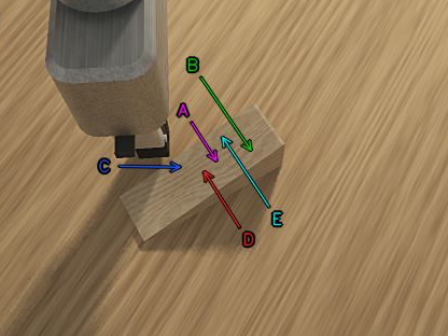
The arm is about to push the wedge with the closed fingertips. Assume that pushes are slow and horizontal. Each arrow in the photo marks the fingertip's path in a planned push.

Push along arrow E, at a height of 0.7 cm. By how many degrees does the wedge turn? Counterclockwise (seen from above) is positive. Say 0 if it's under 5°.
41
